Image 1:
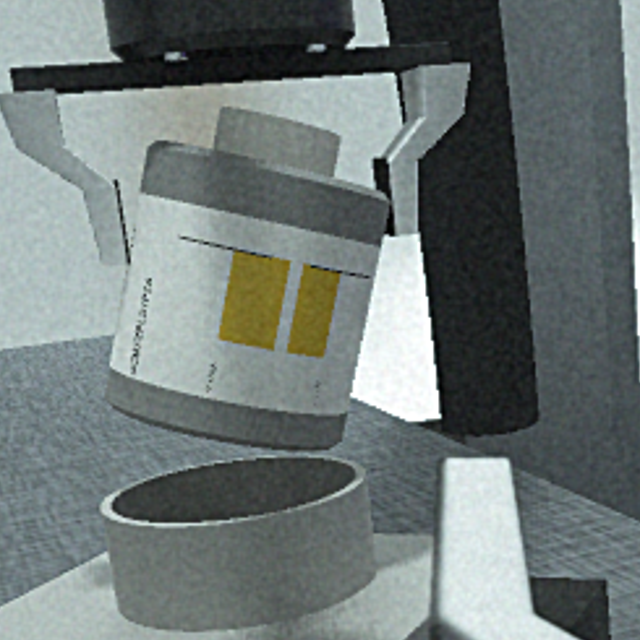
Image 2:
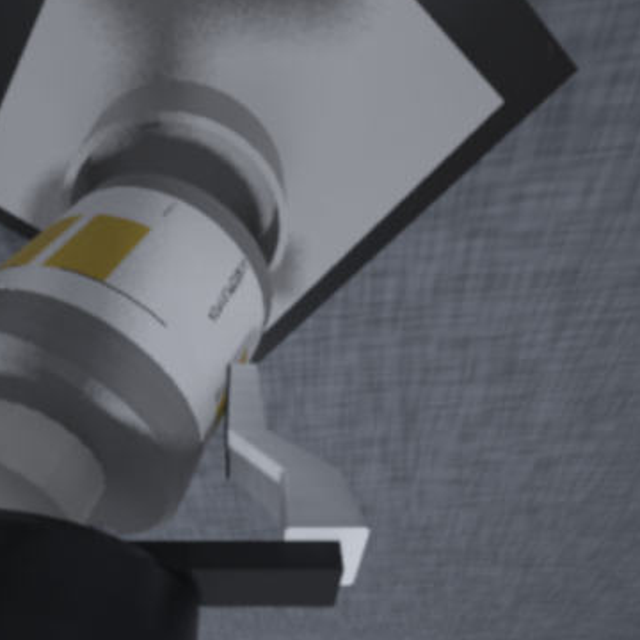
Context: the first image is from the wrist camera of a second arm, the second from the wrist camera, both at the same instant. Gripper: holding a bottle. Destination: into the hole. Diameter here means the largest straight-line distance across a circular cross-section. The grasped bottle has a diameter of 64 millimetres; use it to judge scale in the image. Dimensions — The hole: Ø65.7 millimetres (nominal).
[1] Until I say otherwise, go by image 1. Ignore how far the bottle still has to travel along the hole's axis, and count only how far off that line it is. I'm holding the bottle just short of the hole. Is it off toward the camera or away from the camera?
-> It's off away from the camera.

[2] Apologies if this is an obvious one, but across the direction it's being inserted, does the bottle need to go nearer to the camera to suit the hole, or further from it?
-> nearer

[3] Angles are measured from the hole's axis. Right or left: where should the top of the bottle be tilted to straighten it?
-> left

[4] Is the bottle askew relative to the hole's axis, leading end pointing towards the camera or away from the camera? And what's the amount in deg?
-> 2° towards

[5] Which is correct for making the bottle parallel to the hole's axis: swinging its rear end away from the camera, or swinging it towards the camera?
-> towards
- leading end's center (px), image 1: [224, 423]
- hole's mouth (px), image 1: [235, 487]
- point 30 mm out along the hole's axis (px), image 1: [220, 378]
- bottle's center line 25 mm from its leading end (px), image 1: [241, 334]
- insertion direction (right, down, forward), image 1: [0.08, 0.96, 0.26]
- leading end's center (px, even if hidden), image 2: [172, 275]
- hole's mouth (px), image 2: [176, 230]
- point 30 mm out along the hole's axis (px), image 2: [165, 285]
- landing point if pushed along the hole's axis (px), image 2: [177, 246]
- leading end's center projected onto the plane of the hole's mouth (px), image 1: [233, 482]
